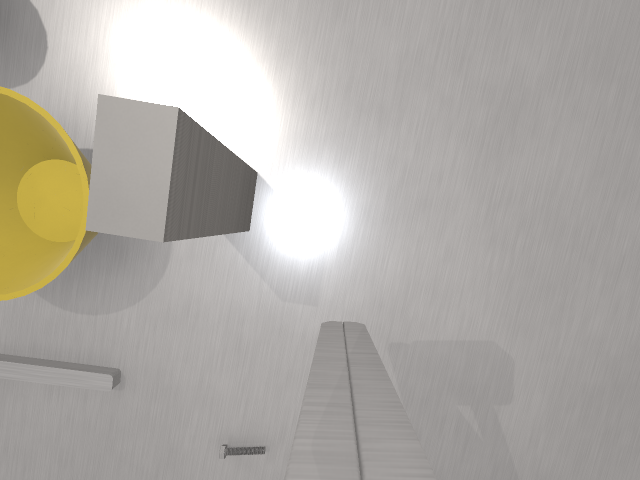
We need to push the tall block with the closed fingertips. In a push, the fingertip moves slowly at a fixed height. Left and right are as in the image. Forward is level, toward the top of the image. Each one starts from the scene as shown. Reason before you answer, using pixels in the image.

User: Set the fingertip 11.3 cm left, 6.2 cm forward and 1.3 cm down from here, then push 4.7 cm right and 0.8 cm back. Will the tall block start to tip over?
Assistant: Center of mass: (204, 190)
Path: (41, 155) to (167, 177)
The push is 8.8 cm up, and the edge of the base is 1.3 cm past the center of mass.
Tipping takes table friction over about 0.1, and most tables have more.
Answer: Yes

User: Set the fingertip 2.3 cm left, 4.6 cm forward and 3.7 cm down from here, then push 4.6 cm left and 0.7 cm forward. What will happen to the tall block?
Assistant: Center of mass: (204, 190)
Path: (288, 202) to (192, 186)
The push is 6.3 cm up, and the edge of the base is 1.3 cm past the center of mass.
Tipping takes table friction over about 0.2, and most tables have more.
Answer: It starts to tip over.
